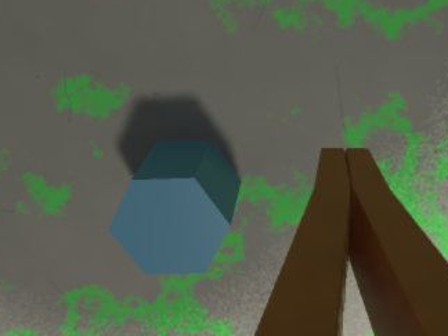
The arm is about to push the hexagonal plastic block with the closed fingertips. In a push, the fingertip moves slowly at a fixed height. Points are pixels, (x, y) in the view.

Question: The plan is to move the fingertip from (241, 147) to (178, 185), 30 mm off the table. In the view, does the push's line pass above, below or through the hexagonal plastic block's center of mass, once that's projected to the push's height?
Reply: Above it

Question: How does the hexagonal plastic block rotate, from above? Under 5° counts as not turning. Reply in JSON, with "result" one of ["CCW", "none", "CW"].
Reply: {"result": "CCW"}
